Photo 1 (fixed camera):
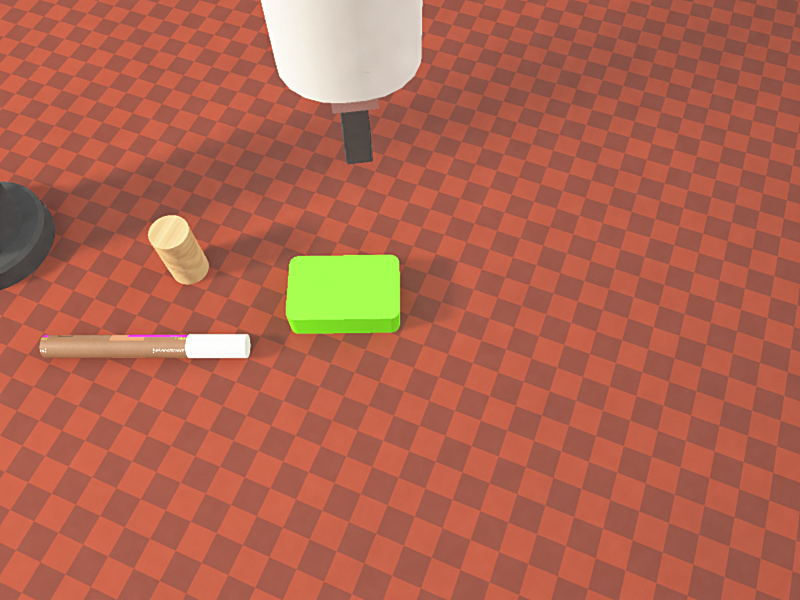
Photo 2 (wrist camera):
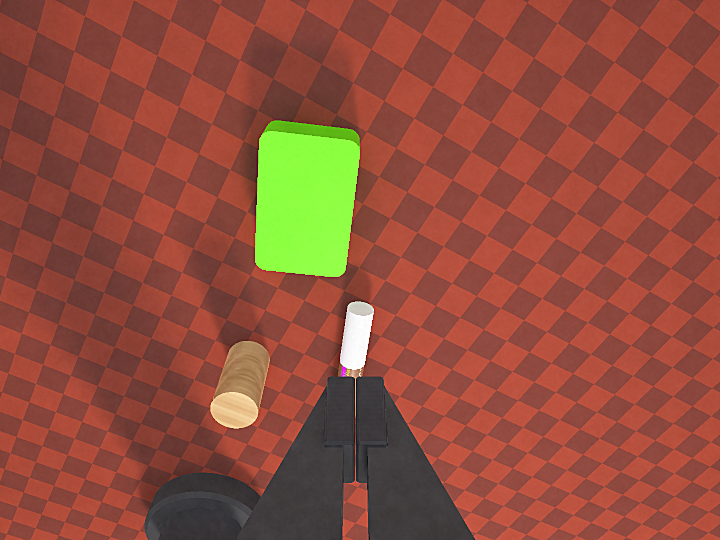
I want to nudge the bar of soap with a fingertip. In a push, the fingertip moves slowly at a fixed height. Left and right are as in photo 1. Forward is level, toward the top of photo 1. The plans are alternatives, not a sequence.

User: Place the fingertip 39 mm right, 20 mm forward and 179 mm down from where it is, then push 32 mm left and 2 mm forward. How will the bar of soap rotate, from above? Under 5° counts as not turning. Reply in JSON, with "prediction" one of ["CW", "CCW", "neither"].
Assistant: {"prediction": "neither"}

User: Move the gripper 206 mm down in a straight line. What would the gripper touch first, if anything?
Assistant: The bar of soap

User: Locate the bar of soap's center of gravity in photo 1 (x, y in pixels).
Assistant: [344, 294]
